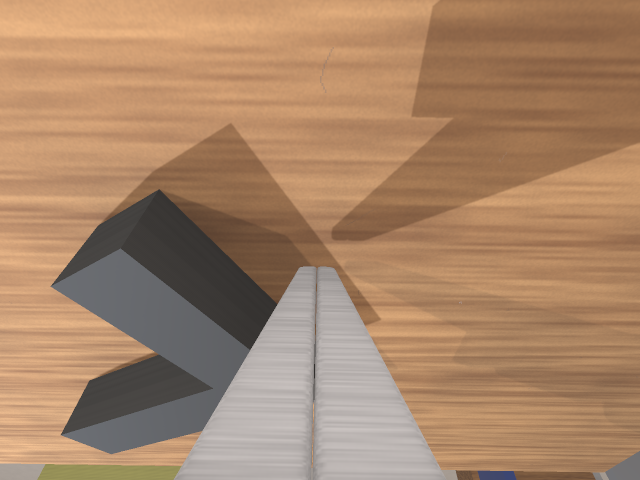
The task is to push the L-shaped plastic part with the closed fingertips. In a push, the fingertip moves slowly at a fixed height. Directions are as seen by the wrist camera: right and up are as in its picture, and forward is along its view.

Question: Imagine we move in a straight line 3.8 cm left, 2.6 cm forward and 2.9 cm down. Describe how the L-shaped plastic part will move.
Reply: It slides along with almost no turn.

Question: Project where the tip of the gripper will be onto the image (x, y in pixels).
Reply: (216, 344)

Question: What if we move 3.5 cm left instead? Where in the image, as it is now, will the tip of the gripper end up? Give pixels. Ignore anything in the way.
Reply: (199, 271)

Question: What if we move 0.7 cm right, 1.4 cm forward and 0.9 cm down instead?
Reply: (338, 294)

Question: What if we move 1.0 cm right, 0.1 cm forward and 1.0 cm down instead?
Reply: (351, 305)

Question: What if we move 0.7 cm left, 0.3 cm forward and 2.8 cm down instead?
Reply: (294, 361)

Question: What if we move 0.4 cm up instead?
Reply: (316, 257)

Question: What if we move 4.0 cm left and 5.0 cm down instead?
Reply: (183, 438)
